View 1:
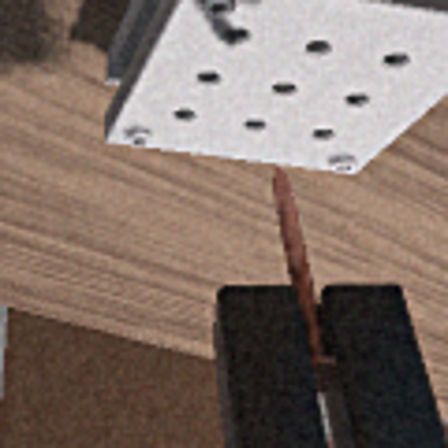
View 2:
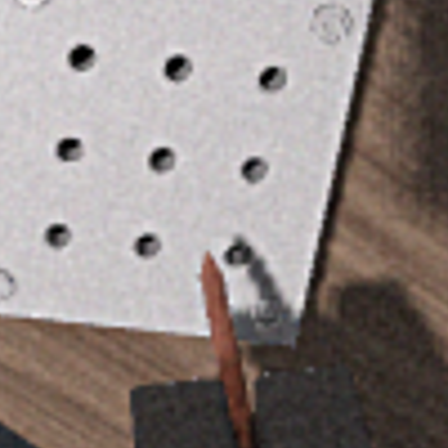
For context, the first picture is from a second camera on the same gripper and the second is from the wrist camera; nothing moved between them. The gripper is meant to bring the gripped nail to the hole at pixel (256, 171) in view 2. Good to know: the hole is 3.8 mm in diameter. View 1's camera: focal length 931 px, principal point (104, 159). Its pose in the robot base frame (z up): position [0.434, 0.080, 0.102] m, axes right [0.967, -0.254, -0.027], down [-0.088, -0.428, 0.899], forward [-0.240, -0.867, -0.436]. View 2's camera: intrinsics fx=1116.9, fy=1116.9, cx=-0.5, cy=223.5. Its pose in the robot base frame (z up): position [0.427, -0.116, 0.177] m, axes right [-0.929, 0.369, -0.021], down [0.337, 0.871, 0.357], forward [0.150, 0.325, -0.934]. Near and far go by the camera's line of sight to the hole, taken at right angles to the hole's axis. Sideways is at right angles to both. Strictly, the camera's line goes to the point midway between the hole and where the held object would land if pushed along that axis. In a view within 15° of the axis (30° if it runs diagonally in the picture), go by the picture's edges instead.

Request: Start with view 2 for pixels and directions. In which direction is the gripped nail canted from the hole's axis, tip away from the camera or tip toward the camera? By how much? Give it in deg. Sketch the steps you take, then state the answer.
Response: Tip at (206, 251)
30 mm back along its center line: (242, 434)
If it were straight, that would be at (248, 356)
The difference has a component of 79.0 px away from the camera
At about 7.91 px/mm, that's 79.0 / 7.91 = 10.0 mm
Its rear end leans asin(10.0 / 30) = 19° that way, so its tip points toward the camera
=> toward, 19°
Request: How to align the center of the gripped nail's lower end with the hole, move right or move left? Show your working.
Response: Tip at (206, 251), hole at (256, 171)
Gap along the axis ≈ 18.0 mm
Pushed straight in, it lands at (188, 205)
Its miss has a component of 75.7 px left
Scale that way ≈ 6.89 px/mm
Offset = 75.7 / 6.89 = 11.0 mm
=> right
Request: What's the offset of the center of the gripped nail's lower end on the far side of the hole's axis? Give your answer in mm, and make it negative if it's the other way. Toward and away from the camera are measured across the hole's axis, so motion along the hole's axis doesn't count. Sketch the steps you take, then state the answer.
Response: View 2: tip at (206, 251), hole at (256, 171)
View 1: tip at (277, 164), hole at (207, 79)
Let g be the gap along the axis, d the offset away from view 2's camera, and s the offset to the right in view 2
s ≈ -11.0 mm
In view 2 it looks 5.8 mm out along the axis: 0.37 g + 0.93 d + 0.08 s = 5.8
In view 1 it looks 13.9 mm out along the axis: 0.86 g - 0.49 d + 0.13 s = 13.9
Solving: g = 17.9 mm, d = 0.1 mm
=> +0.1
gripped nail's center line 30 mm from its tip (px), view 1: (308, 316)
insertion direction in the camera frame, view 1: [0.03, -0.90, 0.44]
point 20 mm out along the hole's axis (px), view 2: (285, 219)
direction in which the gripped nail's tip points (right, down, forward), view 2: [0.00, -0.68, 0.74]
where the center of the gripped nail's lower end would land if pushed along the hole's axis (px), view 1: (271, 67)
